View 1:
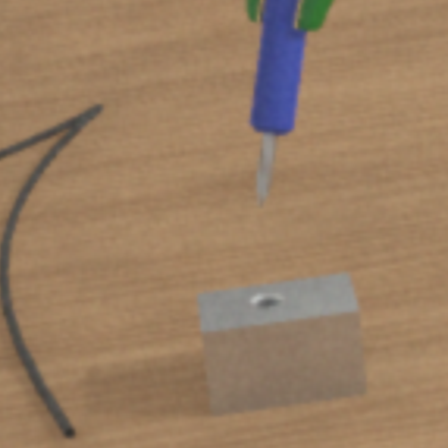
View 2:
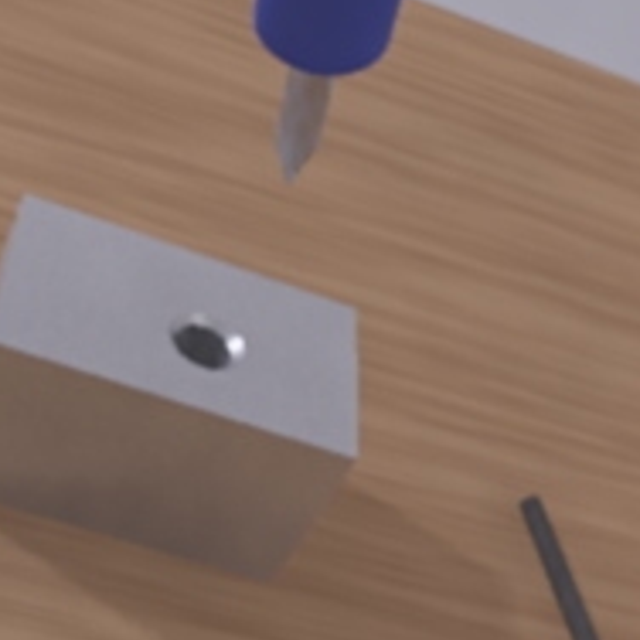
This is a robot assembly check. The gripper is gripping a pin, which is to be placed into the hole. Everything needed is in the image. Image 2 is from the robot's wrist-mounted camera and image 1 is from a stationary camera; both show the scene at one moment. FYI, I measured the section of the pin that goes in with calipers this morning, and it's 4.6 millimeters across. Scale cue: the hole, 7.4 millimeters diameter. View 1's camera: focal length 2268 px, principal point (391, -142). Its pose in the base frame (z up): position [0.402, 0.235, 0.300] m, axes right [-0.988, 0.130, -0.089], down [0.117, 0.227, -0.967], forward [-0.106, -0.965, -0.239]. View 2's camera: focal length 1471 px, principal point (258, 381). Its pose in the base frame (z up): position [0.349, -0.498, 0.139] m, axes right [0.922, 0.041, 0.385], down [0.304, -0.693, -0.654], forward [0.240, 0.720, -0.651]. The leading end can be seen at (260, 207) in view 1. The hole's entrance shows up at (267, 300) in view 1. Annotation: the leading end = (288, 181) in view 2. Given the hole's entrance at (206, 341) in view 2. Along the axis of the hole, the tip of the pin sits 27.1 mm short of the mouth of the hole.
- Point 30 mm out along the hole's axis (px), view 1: (256, 202)
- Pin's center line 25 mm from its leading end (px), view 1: (272, 120)
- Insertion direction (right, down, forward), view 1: [0.09, 0.97, 0.24]
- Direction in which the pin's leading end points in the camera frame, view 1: [-0.13, 0.99, -0.05]
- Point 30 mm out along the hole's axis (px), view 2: (309, 149)
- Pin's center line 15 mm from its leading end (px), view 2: (309, 84)
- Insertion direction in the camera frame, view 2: [-0.39, 0.65, 0.65]
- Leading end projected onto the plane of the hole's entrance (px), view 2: (196, 353)
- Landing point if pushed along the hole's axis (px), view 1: (270, 295)
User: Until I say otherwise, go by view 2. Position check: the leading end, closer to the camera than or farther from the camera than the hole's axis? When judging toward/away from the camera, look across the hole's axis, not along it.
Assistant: Closer
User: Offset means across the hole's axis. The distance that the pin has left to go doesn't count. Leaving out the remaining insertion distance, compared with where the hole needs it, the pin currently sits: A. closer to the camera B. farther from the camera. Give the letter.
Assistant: A
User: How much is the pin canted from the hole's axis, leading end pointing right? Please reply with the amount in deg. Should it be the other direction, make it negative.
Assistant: 10.1
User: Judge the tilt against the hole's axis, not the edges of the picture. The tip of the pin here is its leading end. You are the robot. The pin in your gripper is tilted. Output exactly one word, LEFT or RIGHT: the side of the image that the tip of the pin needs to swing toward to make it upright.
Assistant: LEFT
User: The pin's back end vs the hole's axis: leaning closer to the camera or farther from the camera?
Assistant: Closer
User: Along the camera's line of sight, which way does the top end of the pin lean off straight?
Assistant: Toward the camera
